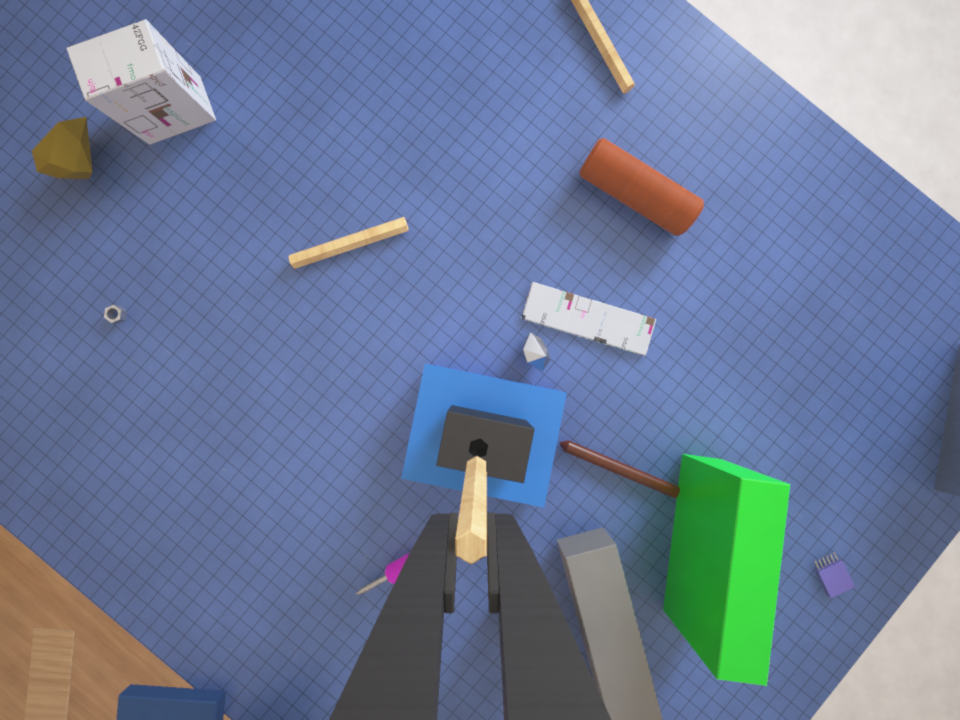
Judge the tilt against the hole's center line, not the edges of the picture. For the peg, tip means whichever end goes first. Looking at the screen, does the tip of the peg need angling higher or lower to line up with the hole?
Lower

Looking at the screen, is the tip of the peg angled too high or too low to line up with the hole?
Too high

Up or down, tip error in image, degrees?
Up 3.5°

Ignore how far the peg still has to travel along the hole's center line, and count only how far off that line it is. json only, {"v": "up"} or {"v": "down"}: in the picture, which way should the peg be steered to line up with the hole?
{"v": "up"}

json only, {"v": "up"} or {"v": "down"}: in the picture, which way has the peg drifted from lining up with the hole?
{"v": "down"}

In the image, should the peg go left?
No

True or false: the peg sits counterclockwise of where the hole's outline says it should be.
True.

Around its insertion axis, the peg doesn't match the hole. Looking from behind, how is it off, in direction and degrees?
Counter-clockwise by 11.0°

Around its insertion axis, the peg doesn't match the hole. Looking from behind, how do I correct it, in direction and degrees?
Clockwise by 11.0°
